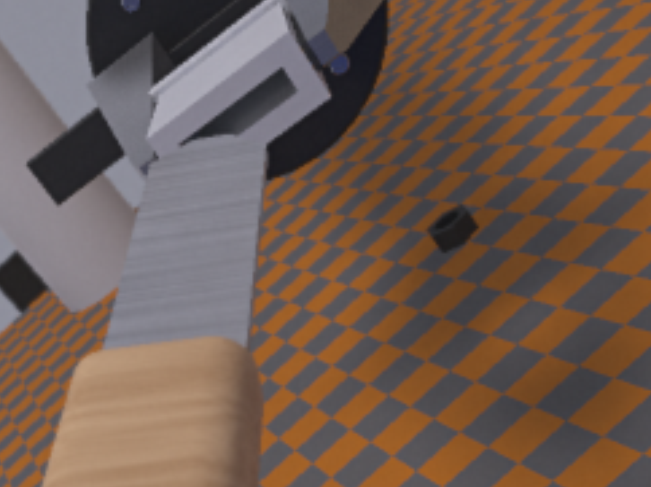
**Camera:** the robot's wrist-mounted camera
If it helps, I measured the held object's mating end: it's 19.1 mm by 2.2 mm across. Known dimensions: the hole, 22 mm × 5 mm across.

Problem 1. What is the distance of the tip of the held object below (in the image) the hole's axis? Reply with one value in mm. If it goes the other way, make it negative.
1.5
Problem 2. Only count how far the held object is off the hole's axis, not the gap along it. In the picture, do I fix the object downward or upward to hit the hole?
Fix it upward in the picture.
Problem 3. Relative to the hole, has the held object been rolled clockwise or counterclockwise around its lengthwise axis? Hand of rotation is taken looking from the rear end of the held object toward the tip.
clockwise
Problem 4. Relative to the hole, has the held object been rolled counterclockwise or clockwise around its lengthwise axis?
clockwise
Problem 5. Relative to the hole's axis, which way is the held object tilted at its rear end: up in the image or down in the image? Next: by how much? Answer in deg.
down, 13°
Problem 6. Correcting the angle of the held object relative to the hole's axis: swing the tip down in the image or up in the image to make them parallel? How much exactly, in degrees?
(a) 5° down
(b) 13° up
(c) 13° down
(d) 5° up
c
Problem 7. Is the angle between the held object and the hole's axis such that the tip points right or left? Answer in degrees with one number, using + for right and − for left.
3
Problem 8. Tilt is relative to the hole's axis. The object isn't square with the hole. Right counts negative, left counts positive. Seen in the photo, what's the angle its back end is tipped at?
3°
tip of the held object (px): (212, 139)
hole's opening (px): (237, 118)
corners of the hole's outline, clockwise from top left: (177, 144), (282, 66), (298, 91), (194, 168)
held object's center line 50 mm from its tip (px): (184, 297)
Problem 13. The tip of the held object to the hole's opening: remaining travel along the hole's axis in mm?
Unclear when looking along the axis: roughly 0 to 21 mm. A look from the side would help.
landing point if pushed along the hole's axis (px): (213, 126)
